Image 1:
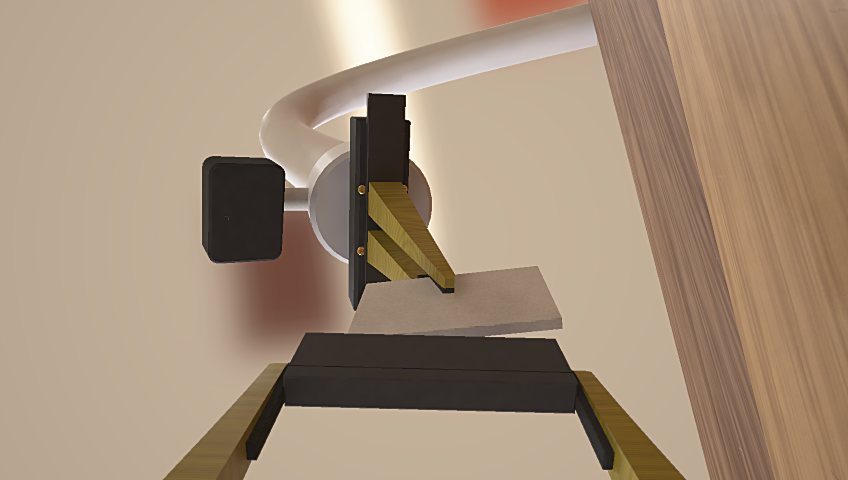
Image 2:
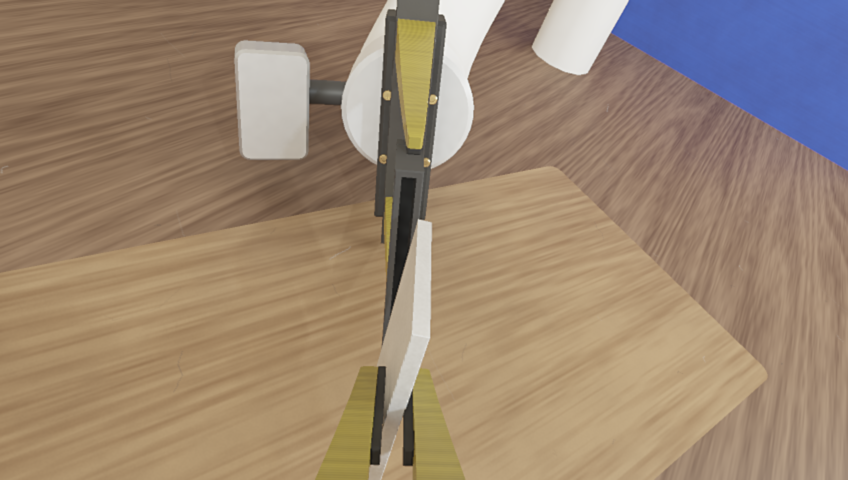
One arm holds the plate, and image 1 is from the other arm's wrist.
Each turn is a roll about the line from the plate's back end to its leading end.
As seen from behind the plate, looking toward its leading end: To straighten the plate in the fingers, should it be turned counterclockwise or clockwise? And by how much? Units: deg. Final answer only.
Counterclockwise, 10 degrees

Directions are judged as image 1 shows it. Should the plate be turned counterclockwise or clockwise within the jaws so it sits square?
Clockwise

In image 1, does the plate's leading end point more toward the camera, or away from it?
Toward

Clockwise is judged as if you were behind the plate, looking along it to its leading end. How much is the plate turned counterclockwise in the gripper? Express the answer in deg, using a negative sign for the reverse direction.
-10

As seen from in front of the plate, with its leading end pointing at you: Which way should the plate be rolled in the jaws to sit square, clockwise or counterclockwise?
Clockwise
